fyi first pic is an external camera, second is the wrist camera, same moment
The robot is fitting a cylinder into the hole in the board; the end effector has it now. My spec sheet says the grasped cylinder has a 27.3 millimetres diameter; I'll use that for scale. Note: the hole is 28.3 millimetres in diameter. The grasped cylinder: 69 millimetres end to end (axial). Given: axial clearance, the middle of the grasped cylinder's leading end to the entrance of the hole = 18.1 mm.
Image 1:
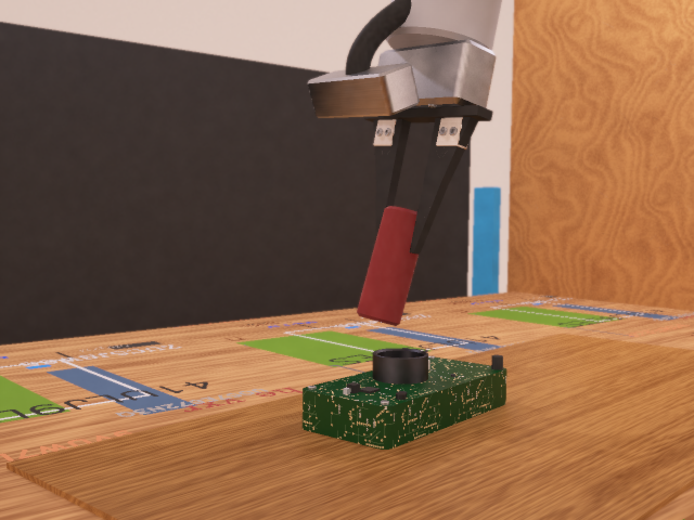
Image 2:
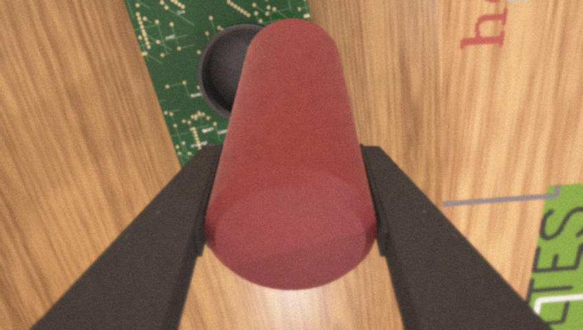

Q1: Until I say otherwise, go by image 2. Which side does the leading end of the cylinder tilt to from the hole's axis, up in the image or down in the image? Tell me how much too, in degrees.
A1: up, 16 degrees
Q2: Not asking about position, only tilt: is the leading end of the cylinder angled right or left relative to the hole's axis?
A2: right
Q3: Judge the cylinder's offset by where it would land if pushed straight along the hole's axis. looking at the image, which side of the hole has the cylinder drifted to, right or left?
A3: right
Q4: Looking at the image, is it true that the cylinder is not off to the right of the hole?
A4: No
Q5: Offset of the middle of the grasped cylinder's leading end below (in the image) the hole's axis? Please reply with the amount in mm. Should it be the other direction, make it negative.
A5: -6
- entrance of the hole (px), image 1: (400, 352)
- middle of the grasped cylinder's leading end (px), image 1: (377, 321)
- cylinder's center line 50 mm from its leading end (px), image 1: (398, 241)
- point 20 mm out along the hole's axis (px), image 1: (401, 319)
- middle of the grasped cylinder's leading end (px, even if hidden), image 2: (293, 63)
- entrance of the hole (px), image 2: (247, 76)
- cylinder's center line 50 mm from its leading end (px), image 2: (291, 169)
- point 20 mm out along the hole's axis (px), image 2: (244, 88)
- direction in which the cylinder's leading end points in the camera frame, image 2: [0.01, -0.60, 0.80]
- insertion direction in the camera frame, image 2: [-0.06, -0.37, 0.93]
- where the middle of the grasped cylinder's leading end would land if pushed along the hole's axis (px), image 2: (289, 56)
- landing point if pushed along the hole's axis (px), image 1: (376, 350)
